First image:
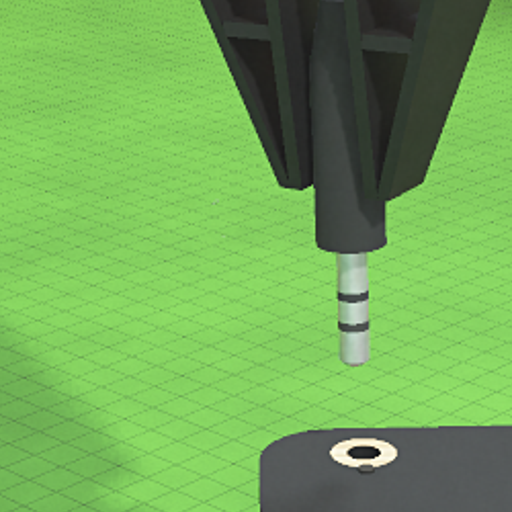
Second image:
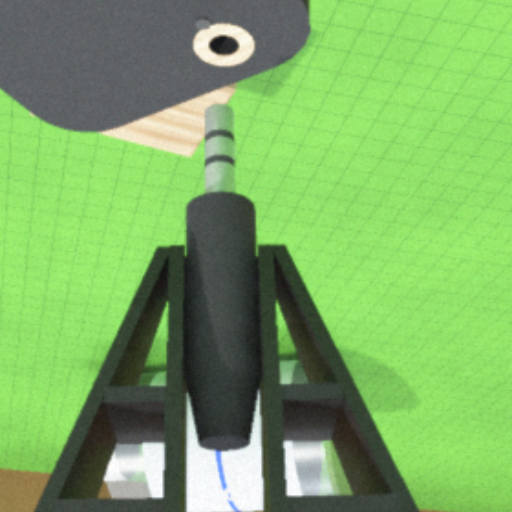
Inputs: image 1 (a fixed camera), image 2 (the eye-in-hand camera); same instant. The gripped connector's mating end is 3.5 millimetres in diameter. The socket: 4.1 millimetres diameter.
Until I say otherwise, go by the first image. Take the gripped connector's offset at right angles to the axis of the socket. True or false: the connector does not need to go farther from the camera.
False

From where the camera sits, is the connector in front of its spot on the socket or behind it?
in front

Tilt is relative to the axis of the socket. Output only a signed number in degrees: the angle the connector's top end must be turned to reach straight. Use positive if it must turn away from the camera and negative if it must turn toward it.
-2.4

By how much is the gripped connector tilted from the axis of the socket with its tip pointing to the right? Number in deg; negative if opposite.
+1.7
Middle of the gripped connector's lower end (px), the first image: (354, 362)
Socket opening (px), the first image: (363, 453)
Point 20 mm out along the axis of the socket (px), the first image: (364, 292)
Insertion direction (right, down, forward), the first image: [-0.02, 0.88, 0.48]
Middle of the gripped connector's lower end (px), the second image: (218, 109)
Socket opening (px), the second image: (223, 45)
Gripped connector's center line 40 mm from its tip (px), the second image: (224, 437)
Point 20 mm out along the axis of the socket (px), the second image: (218, 173)
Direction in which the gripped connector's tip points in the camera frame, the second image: [-0.01, -0.86, 0.50]
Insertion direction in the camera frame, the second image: [0.03, -0.85, 0.52]
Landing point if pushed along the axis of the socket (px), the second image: (222, 31)
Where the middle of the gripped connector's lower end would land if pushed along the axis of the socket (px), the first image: (354, 461)

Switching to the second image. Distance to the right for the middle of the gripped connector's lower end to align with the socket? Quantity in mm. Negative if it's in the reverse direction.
0
